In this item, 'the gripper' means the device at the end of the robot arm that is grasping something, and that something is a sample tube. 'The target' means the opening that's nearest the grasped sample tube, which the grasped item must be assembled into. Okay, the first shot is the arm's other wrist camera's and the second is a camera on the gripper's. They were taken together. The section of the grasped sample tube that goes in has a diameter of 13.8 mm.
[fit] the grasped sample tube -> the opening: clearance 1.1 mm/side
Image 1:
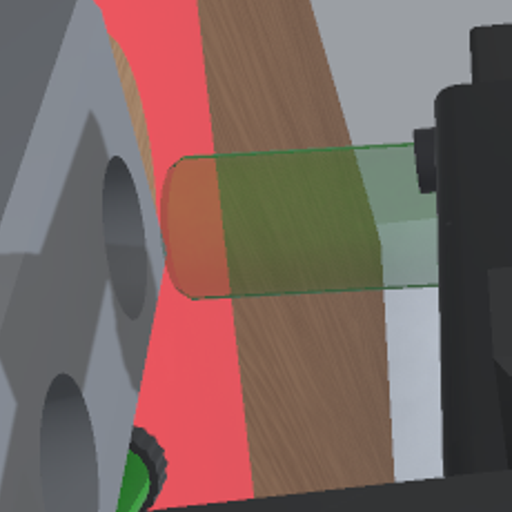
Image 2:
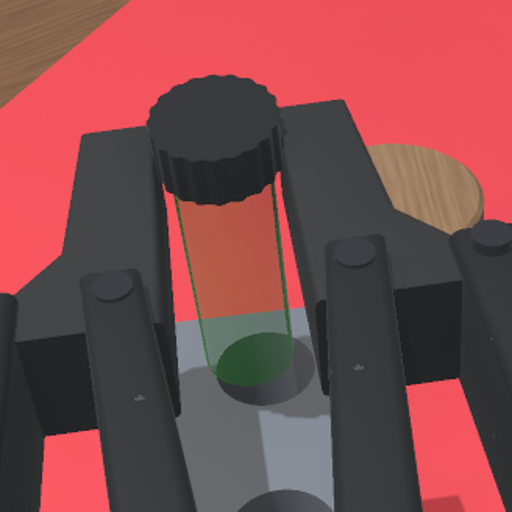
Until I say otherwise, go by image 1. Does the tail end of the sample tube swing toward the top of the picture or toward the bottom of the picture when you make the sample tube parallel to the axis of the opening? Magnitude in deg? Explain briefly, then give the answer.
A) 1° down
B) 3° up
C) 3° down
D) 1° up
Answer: Leading end at (180, 228)
20 mm back along its center line: (389, 216)
If it were straight, that would be at (390, 206)
The difference has a component of 10.0 px toward the bottom of the picture
At about 10.52 px/mm, that's 10.0 / 10.52 = 1.0 mm
Its tail end leans asin(1.0 / 20) = 3° that way, so its leading end points toward the top of the picture
Answer: B
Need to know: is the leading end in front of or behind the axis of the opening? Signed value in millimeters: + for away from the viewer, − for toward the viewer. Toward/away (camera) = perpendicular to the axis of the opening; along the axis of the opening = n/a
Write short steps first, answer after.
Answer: Image 1: leading end at (180, 228), opening at (125, 237)
Image 2: leading end at (250, 354), opening at (265, 367)
Let g be the gap along the axis, d the offset away from image 1's camera, and s the offset downward in image 1
s ≈ -0.3 mm
In image 1 it looks 5.1 mm out along the axis: 0.97 g + 0.24 d = 5.1
In image 2 it looks -2.1 mm across the axis (right is positive): 0.58 d + 0.82 s = -2.1
Solving: g = 6.0 mm, d = -3.2 mm
Answer: -3.2
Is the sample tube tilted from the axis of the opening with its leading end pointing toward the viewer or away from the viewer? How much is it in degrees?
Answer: Away, 5°
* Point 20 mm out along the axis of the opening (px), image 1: (332, 215)
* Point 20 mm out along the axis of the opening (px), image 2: (254, 275)
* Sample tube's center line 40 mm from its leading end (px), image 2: (220, 166)
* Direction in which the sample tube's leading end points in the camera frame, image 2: [0.10, 0.72, 0.69]
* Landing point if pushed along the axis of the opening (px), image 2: (253, 380)
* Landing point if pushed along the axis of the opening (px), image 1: (117, 235)
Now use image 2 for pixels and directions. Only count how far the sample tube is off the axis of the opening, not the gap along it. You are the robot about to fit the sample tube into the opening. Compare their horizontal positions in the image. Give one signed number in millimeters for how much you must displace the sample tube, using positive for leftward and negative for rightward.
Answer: -2.1 mm
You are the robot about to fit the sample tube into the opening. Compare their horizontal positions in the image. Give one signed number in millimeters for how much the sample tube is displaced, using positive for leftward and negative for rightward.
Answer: +2.1 mm
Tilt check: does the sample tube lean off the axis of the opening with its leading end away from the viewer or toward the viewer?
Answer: Away
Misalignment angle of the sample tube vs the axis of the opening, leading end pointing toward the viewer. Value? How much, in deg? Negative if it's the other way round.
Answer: -6
